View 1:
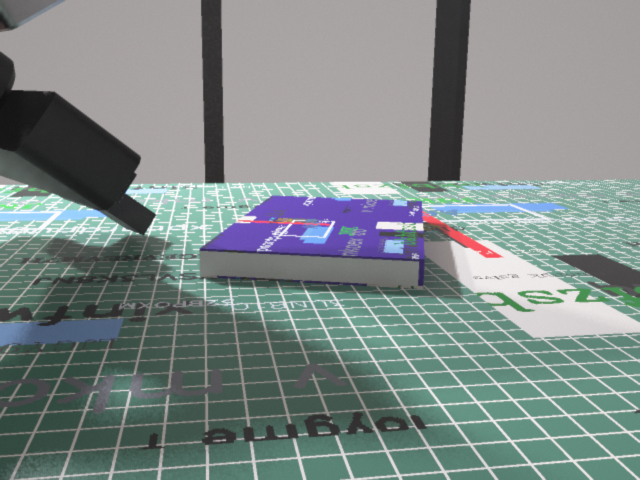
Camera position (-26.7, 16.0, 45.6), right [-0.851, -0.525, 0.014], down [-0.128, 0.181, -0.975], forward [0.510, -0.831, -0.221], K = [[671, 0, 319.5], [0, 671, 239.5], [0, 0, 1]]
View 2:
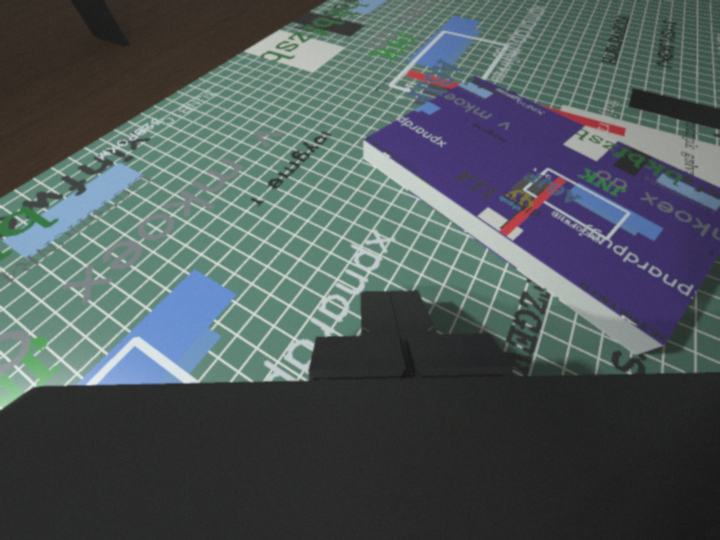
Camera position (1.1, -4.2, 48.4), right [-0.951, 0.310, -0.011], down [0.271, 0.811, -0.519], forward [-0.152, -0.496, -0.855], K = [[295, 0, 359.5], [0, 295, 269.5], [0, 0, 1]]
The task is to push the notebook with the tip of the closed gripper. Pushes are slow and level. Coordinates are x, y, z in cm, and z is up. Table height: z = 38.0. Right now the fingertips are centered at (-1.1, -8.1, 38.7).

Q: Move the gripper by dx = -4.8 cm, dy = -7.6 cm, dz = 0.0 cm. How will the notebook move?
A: It slides, and turns clockwise by about 20° (seen from above).

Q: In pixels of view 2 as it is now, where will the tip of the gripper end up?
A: (423, 148)

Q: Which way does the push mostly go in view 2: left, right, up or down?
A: up

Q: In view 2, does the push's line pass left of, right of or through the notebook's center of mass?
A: Left of it

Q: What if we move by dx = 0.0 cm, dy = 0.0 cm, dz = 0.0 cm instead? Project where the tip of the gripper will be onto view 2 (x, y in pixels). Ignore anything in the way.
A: (388, 306)
